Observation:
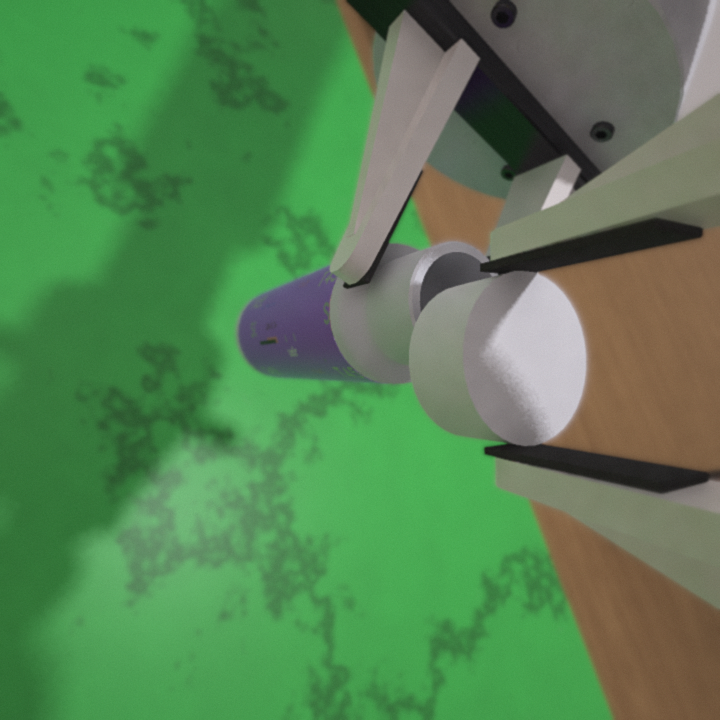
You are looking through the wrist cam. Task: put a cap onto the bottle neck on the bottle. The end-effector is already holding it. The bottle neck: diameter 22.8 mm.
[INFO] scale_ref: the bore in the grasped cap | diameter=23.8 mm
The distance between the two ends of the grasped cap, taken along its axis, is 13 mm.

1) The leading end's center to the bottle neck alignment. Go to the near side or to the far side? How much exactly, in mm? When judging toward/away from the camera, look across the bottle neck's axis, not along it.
far side, 1.6 mm
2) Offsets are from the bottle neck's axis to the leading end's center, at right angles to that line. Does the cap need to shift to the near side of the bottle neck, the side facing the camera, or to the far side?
far
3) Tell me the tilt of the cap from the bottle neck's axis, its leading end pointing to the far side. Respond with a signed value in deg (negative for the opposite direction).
0
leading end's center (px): (470, 361)
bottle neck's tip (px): (461, 303)
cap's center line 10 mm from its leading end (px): (513, 358)
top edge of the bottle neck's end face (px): (456, 243)
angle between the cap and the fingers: 2 degrees
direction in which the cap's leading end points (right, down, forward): [-0.49, 0.04, 0.87]
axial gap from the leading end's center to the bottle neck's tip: 2.8 mm
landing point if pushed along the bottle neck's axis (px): (459, 361)
